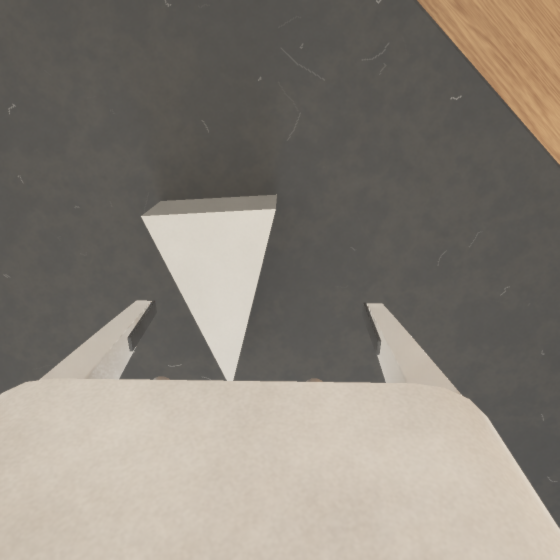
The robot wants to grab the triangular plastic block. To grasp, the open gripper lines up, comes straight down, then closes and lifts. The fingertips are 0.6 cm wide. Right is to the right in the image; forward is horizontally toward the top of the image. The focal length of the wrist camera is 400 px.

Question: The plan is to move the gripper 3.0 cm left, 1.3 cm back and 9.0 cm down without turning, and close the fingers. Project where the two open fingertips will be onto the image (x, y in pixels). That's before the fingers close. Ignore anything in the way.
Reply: (153, 258) and (286, 259)

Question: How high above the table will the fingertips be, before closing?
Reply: 0.8 cm

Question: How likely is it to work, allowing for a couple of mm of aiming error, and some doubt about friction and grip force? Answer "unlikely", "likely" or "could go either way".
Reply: likely

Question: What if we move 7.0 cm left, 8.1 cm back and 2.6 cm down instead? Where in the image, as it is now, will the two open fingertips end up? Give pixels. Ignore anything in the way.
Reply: (61, 415) and (213, 417)

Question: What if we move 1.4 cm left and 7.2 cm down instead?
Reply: (169, 248) and (315, 249)

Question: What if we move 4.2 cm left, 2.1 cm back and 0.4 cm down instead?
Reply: (69, 345) and (259, 347)

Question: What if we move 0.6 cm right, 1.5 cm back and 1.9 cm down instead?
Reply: (184, 316) and (364, 318)

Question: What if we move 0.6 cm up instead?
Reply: (151, 313) and (365, 315)

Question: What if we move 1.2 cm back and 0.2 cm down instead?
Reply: (161, 330) and (359, 333)
